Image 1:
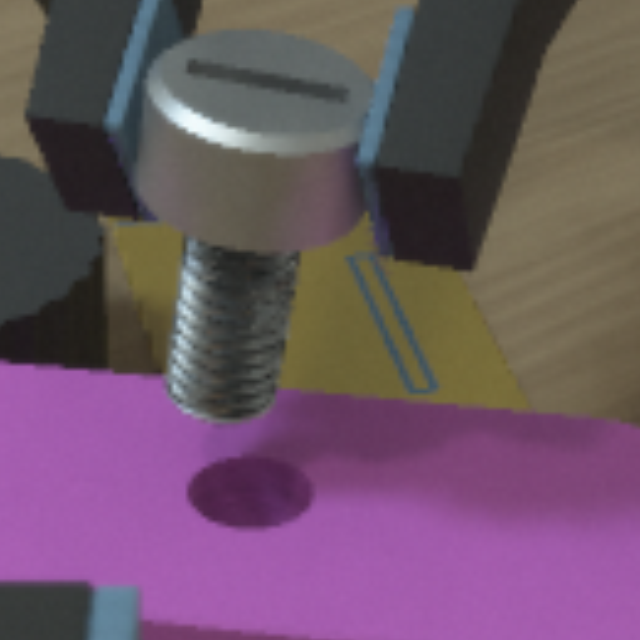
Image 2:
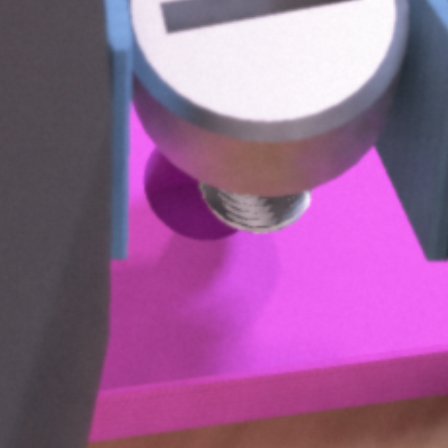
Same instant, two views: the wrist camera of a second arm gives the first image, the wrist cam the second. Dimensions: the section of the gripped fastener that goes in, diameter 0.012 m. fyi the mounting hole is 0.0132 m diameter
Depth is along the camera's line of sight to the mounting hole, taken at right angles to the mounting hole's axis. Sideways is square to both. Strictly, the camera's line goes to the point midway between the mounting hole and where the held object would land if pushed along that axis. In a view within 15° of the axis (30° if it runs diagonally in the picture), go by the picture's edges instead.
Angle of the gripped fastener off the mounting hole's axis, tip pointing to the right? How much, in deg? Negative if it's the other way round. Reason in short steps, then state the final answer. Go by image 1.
Tip at (220, 394)
30 mm back along its center line: (257, 144)
If it were straight, that would be at (221, 134)
The difference has a component of 35.7 px to the right
At about 10.34 px/mm, that's 35.7 / 10.34 = 3.5 mm
Its tail end leans asin(3.5 / 30) = 7° that way, so its tip points to the left
Answer: -7
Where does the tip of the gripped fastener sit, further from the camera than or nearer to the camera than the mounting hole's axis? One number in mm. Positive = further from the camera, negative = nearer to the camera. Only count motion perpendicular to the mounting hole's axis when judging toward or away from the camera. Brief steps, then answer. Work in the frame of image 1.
Image 1: tip at (220, 394), mounting hole at (250, 492)
Image 2: tip at (255, 180), mounting hole at (201, 182)
Let g be the gap along the axis, d the offset away from image 1's camera, and s the offset to the right in image 1
s ≈ -3.3 mm
In image 1 it looks 10.1 mm out along the axis: 0.82 g + 0.58 d = 10.1
In image 2 it looks 1.9 mm out along the axis: 0.38 g - 0.76 d - 0.53 s = 1.9
Solving: g = 9.2 mm, d = 4.4 mm
Answer: 4.4
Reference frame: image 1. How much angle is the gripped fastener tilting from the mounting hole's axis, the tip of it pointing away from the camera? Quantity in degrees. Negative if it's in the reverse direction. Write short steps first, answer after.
If it were straight, the gripped fastener would be seen about 57° from end-on
It's seen about 54° from end-on
Its tail end leans 57 - 54 = 3° nearer to the camera, so its tip points further from the camera
Answer: 3
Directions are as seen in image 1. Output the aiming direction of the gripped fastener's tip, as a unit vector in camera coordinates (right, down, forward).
[-0.10, 0.79, 0.60]
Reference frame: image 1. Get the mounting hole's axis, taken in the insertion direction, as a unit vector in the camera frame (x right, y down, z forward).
[0.01, 0.83, 0.56]
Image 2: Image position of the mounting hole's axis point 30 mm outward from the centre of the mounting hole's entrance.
(234, 62)
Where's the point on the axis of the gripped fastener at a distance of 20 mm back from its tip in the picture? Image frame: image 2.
(257, 95)
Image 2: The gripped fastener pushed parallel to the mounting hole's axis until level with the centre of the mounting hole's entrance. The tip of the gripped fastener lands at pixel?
(243, 211)
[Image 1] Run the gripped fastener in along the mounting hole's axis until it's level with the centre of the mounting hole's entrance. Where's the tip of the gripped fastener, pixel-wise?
(219, 467)
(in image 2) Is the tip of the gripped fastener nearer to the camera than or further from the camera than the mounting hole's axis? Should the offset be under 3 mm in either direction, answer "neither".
neither
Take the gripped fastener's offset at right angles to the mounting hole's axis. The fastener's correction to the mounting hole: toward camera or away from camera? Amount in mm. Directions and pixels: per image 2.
Away from camera, 1.4 mm.
